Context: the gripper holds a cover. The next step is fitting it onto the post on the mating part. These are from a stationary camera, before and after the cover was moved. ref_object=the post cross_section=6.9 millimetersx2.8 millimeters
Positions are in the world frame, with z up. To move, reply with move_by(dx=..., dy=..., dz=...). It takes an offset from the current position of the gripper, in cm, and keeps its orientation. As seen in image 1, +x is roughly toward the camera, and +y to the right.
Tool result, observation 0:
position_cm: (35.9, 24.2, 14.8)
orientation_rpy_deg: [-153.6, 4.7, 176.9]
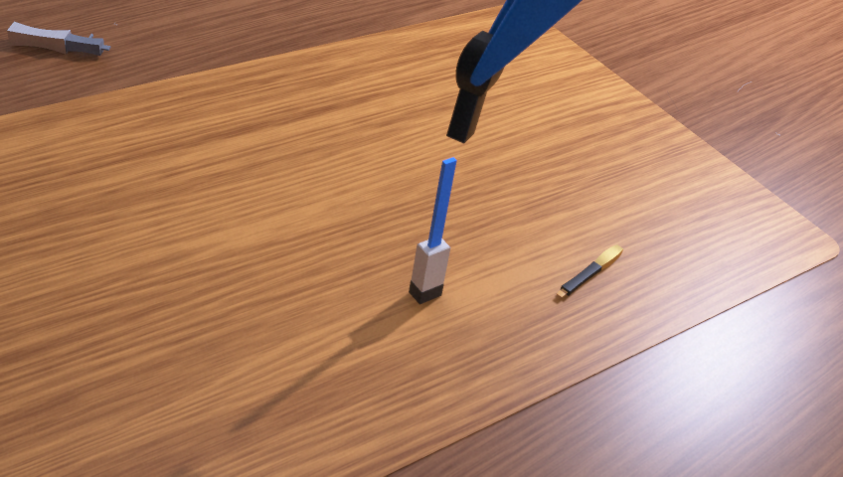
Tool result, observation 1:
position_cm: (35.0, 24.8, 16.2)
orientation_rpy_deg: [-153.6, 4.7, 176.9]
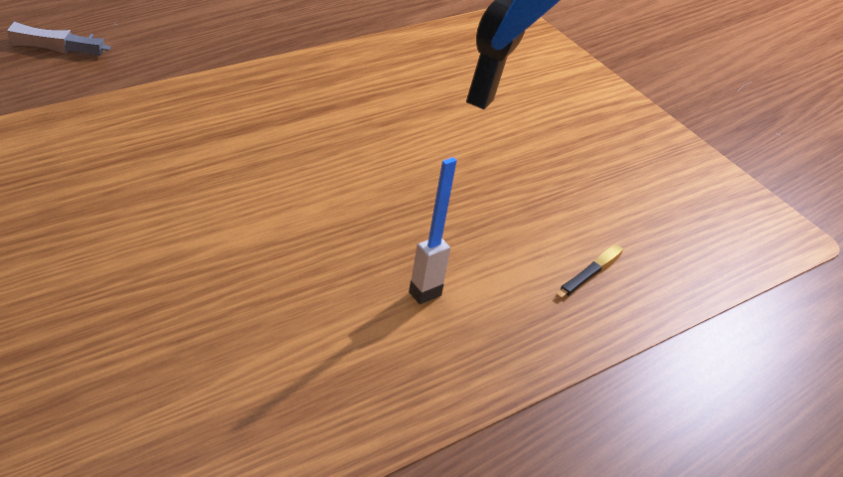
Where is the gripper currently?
(35.0, 24.8, 16.2)
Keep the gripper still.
move_by(dx=0.0, dy=0.0, dz=0.0)
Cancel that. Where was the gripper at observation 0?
(35.9, 24.2, 14.8)
